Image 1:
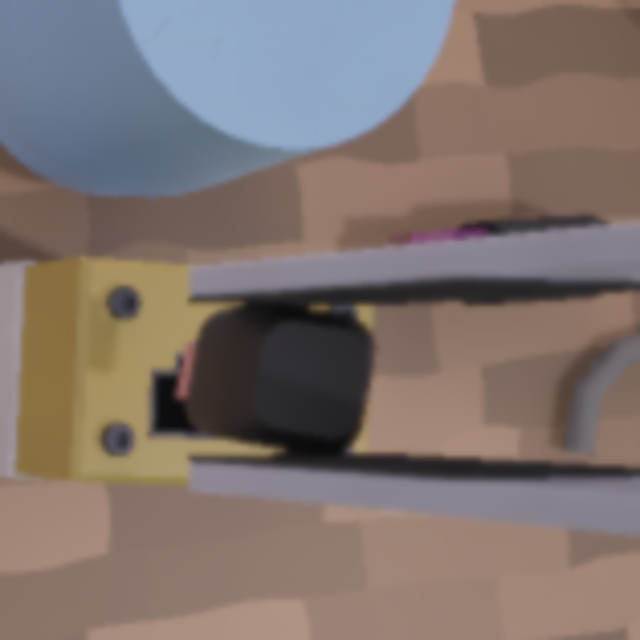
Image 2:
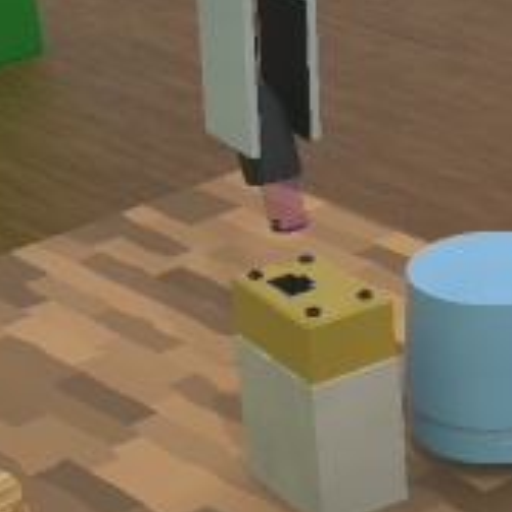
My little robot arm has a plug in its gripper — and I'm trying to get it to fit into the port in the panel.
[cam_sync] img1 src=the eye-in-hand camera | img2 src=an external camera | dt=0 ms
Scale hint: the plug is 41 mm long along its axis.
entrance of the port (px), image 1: (197, 405)
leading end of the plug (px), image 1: (229, 377)
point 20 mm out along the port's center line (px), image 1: (281, 407)
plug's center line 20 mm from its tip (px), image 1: (265, 378)
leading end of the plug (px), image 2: (288, 229)
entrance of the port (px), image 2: (290, 284)
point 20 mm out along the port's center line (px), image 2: (284, 221)
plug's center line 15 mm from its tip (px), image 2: (274, 179)
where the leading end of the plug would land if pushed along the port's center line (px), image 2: (293, 277)
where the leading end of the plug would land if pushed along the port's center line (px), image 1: (170, 377)

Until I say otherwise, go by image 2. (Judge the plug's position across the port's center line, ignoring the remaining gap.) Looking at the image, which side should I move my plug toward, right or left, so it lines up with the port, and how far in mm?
Left, 1 mm

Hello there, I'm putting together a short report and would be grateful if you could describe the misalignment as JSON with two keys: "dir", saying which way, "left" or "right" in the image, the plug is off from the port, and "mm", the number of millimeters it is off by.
{"dir": "right", "mm": 1}

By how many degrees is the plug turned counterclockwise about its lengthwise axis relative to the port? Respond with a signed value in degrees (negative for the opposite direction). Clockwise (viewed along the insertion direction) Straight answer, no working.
-7

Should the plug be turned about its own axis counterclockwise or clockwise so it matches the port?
counterclockwise

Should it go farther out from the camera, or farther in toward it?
Farther in toward the camera, 5 mm.

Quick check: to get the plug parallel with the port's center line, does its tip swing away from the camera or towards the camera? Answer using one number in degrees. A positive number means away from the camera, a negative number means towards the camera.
16

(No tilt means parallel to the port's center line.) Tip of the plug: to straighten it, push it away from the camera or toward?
Away
